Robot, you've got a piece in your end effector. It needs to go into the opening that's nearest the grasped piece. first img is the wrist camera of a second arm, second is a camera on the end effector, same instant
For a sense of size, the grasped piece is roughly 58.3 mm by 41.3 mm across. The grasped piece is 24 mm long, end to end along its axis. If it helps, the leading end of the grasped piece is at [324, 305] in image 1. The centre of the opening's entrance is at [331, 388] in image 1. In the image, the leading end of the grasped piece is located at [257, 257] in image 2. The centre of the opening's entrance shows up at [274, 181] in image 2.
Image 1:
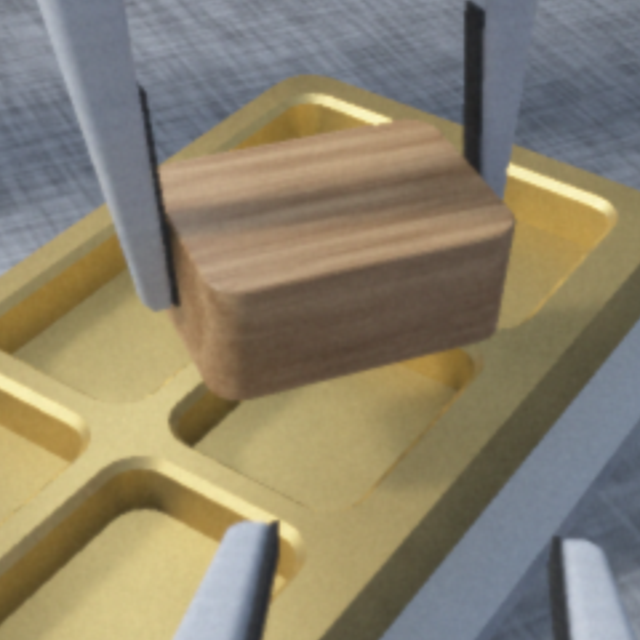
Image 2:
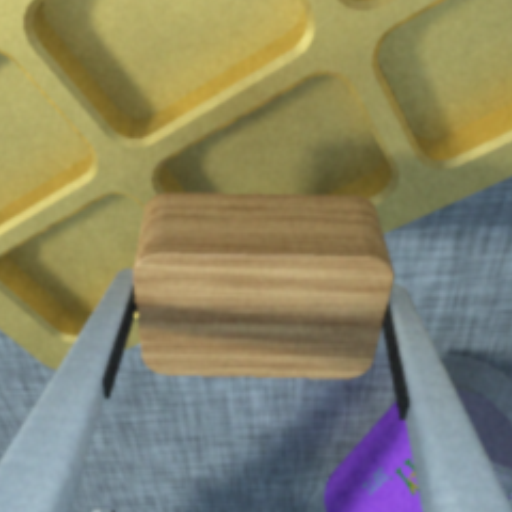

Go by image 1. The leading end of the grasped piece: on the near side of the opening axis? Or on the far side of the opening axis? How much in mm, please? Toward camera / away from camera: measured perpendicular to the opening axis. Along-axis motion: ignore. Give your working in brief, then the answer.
Image 1: leading end at [324, 305], opening at [331, 388]
Image 2: leading end at [257, 257], opening at [274, 181]
Let g be the gap along the axis, d the offset away from image 1's camera, and s the offset to the right in image 1
s ≈ -2.2 mm
In image 1 it looks 15.6 mm out along the axis: 0.75 g + 0.66 d = 15.6
In image 2 it looks 19.7 mm out along the axis: 0.55 g - 0.7 d + 0.45 s = 19.7
Solving: g = 27.7 mm, d = -7.8 mm
Final answer: 7.8 mm to the near side
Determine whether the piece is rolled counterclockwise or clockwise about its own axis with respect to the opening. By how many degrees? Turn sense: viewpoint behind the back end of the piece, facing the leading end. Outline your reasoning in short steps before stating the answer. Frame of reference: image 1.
Across its leading end, its midline runs from [182, 338] to [457, 274]
Matched to the opening, that would run from [236, 385] to [401, 236]
So it's rolled about 33° clockwise
Final answer: 33° clockwise
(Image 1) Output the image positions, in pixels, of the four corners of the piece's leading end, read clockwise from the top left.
[148, 277], [412, 219], [506, 335], [219, 407]
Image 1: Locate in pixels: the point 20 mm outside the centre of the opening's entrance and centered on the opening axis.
[335, 312]
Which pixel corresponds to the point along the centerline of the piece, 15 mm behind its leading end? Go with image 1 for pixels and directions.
[327, 239]
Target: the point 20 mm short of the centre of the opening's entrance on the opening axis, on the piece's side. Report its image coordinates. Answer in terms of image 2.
[277, 222]
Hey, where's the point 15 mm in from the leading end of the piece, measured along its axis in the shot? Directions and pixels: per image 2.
[258, 296]
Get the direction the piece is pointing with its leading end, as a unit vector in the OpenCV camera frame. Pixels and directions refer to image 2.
[0.03, -0.67, 0.74]
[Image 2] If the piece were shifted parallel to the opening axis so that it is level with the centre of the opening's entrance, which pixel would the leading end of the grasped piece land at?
[255, 198]
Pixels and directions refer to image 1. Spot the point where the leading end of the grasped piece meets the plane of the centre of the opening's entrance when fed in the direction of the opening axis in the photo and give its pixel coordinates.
[318, 412]
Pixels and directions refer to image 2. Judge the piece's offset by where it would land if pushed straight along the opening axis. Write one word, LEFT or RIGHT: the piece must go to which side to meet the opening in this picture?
RIGHT
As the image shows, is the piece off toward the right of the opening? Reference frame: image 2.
No
